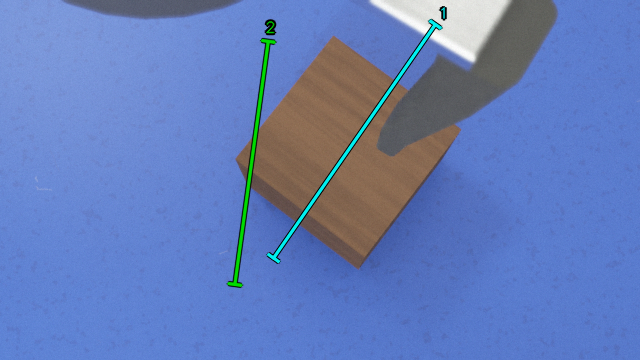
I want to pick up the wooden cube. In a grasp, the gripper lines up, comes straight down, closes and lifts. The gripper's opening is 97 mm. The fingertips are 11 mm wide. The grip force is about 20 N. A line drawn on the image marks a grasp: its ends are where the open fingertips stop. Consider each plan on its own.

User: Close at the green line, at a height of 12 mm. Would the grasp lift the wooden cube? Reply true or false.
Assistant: false

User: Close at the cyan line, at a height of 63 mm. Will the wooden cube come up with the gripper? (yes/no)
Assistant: no

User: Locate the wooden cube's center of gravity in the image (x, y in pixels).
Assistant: (346, 159)
